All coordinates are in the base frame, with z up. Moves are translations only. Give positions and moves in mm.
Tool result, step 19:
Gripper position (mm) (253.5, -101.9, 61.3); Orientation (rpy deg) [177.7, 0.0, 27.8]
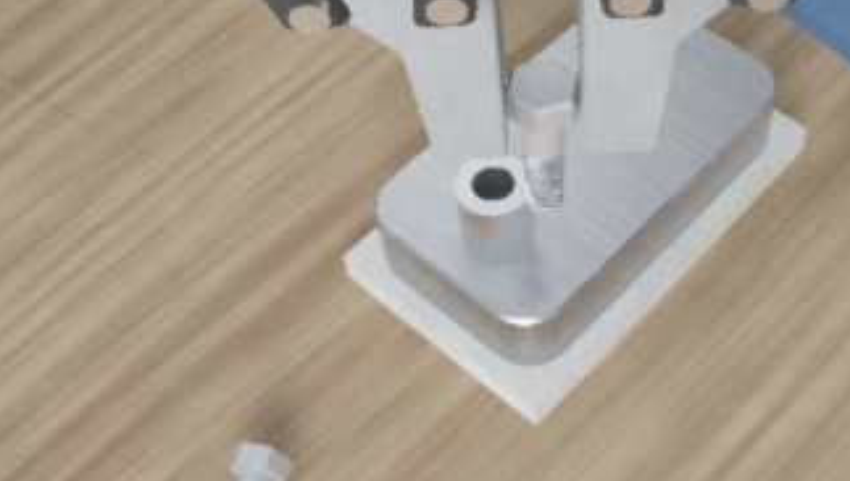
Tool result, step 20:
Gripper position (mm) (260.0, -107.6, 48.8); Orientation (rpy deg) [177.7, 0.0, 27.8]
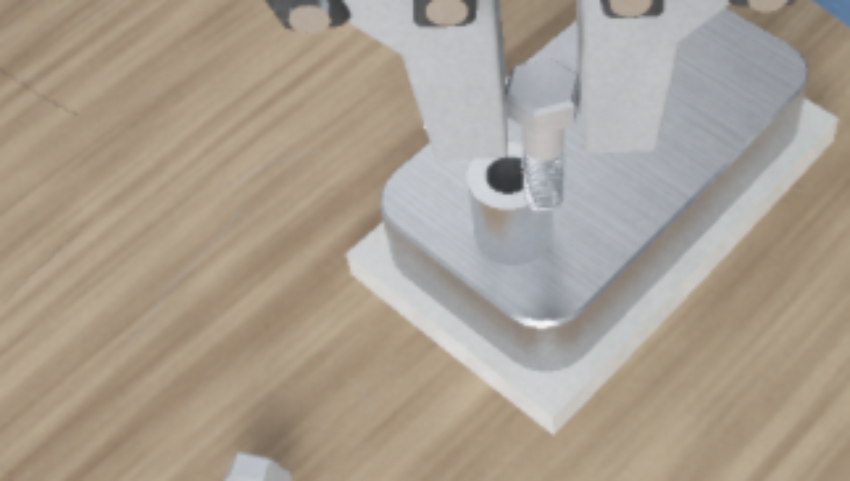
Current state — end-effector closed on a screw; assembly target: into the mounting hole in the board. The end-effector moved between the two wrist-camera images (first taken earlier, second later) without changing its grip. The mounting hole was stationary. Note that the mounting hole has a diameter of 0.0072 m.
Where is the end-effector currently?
(260.0, -107.6, 48.8)
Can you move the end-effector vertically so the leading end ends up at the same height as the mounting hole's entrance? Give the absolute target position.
(260.0, -107.6, 47.0)
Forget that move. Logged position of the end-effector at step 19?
(253.5, -101.9, 61.3)
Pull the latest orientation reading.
[177.7, 0.0, 27.8]
